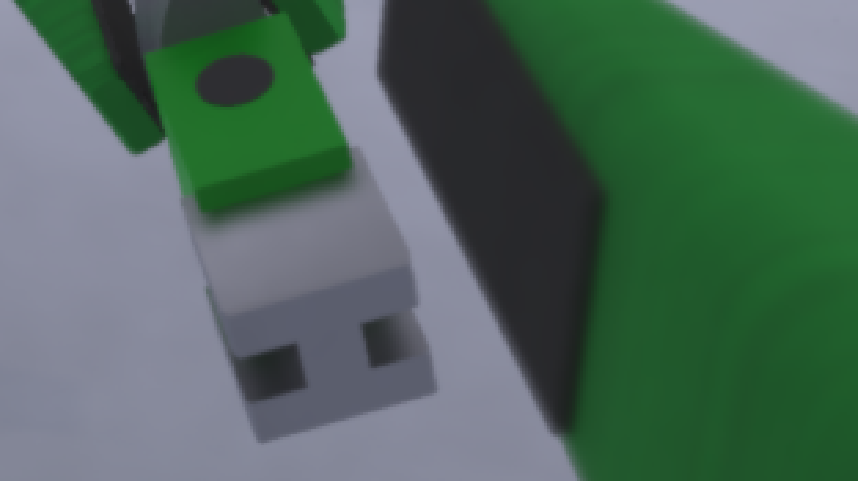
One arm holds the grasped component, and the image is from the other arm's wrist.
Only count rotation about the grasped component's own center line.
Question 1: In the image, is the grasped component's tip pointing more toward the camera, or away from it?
Toward

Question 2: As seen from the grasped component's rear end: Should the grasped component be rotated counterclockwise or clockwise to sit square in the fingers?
Clockwise
